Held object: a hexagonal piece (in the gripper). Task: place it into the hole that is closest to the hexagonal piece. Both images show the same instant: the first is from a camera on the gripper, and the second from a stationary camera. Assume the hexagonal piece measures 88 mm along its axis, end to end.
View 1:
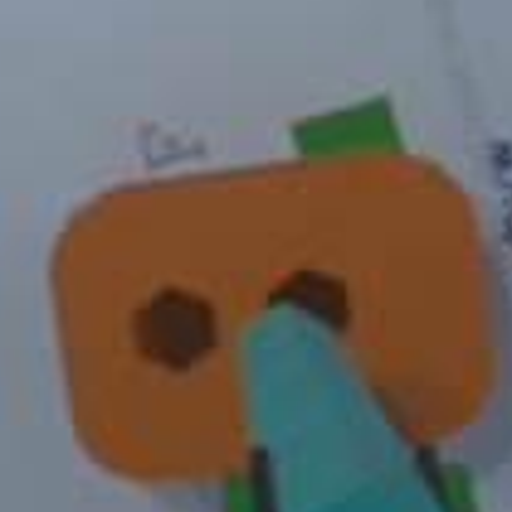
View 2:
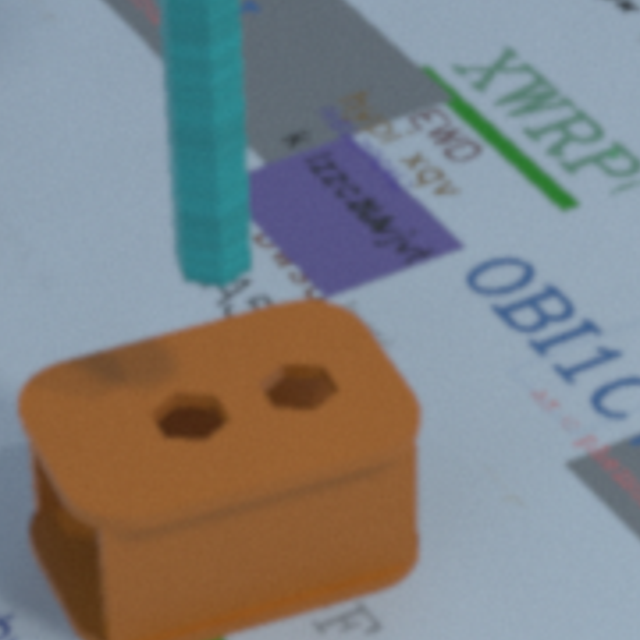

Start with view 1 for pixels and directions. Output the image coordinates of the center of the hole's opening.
x=309, y=311
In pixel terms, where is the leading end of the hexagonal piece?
x=284, y=351
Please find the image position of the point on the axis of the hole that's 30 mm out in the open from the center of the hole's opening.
x=324, y=348
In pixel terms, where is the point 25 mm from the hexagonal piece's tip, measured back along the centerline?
x=298, y=391
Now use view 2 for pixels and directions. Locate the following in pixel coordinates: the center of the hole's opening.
x=190, y=416
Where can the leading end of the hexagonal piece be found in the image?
x=213, y=264
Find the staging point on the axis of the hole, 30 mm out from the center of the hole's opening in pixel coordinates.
x=183, y=270
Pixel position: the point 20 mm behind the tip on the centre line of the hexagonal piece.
x=208, y=162
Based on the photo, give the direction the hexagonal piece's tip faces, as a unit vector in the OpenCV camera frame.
[0.08, 0.76, 0.64]
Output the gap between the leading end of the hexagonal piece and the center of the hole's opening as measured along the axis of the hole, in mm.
30
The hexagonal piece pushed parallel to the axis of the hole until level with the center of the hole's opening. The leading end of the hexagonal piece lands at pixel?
x=219, y=410
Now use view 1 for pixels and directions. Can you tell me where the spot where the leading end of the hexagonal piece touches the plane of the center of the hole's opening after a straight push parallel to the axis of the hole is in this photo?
x=274, y=314
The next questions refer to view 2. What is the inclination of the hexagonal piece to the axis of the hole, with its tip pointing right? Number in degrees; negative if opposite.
0.8
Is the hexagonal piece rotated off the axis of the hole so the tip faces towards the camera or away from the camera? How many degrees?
0.7 degrees away
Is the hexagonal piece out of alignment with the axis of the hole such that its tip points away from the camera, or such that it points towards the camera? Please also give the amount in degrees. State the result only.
0.7 degrees away
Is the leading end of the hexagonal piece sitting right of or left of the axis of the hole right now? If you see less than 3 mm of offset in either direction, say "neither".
Right
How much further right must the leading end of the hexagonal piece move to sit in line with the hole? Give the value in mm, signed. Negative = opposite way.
-5
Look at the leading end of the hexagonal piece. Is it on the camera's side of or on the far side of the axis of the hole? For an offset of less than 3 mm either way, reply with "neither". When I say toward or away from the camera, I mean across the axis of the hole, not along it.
neither
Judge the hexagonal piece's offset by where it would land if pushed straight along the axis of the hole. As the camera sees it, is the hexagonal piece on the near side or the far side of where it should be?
the far side
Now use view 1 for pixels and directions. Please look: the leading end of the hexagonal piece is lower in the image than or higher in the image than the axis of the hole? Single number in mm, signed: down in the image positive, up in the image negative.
0
